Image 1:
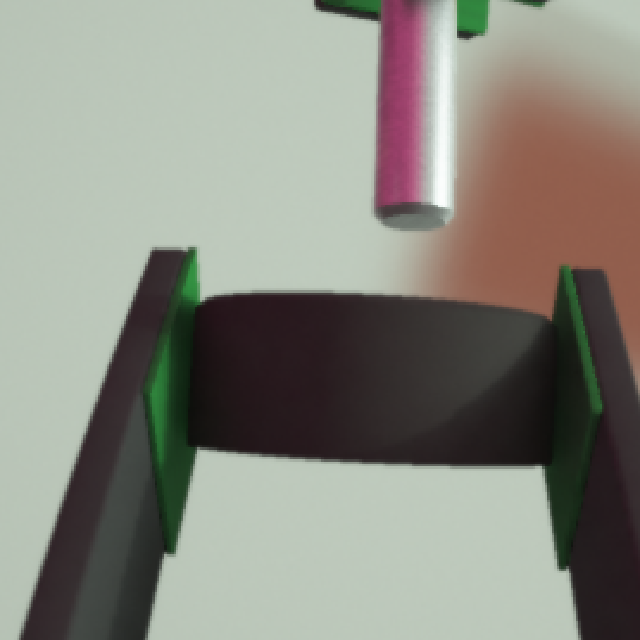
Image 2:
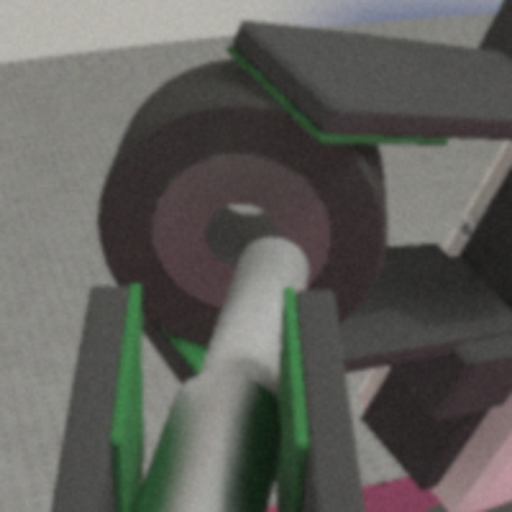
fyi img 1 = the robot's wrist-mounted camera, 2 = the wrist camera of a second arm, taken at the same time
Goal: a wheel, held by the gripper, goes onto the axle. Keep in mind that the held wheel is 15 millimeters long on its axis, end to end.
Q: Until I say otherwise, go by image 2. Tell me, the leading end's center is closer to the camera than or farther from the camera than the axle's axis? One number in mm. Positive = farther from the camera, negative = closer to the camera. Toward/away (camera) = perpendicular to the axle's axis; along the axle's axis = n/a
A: 2.9
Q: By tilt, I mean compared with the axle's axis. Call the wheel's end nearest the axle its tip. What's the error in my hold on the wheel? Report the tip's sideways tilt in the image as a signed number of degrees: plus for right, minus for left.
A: 5°
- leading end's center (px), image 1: [376, 313]
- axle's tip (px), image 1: [413, 222]
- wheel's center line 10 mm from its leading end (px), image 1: [371, 409]
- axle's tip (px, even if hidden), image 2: [275, 264]
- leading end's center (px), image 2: [241, 236]
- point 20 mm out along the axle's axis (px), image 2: [297, 190]
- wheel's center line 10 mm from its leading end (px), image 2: [246, 200]
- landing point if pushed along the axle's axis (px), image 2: [228, 270]
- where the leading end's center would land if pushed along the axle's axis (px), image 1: [378, 234]
